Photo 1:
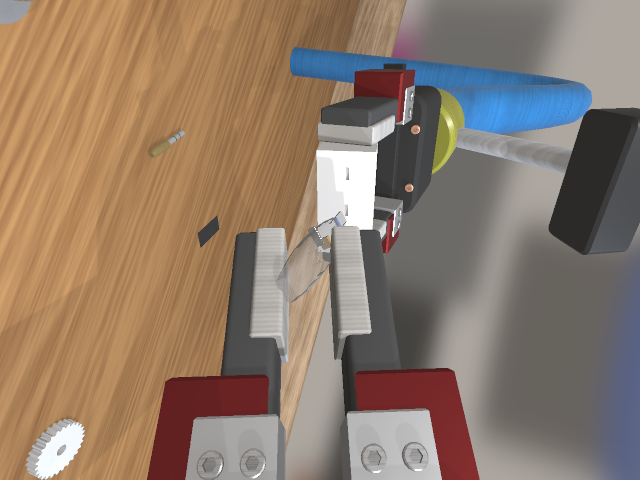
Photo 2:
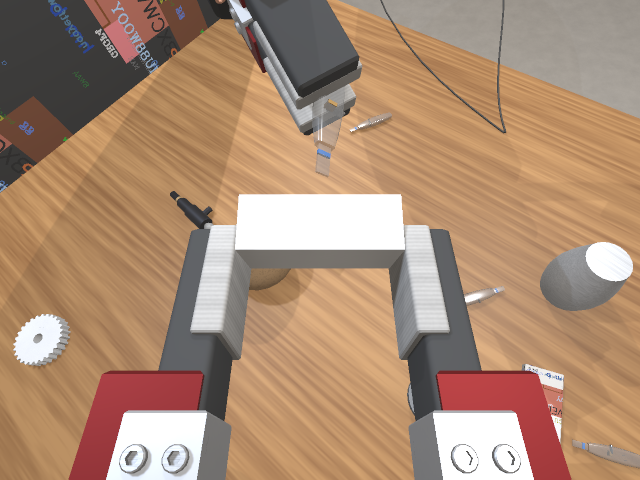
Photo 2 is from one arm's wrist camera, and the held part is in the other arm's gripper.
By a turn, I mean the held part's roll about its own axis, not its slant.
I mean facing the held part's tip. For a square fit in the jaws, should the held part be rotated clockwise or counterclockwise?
Counterclockwise
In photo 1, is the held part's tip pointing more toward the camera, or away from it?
Away
